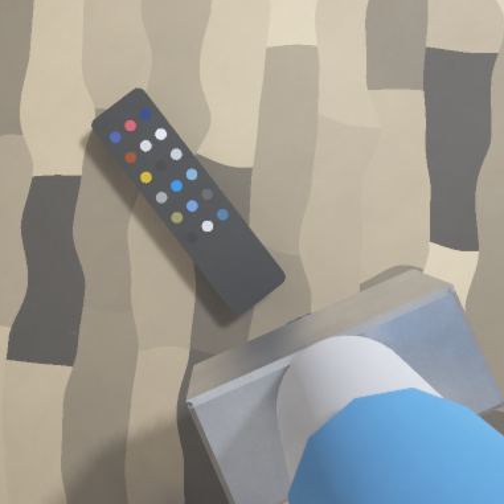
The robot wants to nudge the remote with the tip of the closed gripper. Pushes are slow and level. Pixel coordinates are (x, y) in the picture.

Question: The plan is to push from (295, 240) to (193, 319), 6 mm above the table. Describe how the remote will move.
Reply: It slides, and turns clockwise by about 40° (seen from above).
